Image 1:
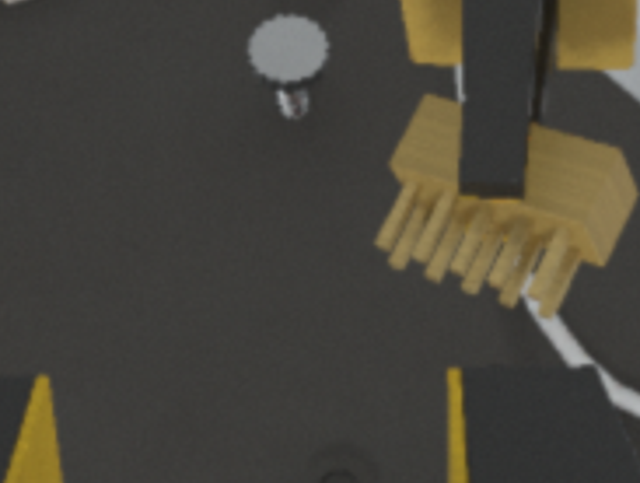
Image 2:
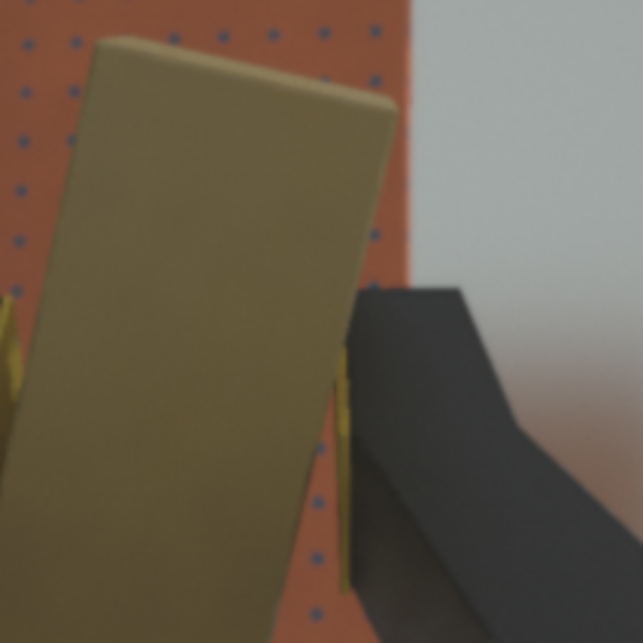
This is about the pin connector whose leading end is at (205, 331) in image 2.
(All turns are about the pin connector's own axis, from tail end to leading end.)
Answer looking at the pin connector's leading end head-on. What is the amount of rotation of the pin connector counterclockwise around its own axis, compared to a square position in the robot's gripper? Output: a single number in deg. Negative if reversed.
14
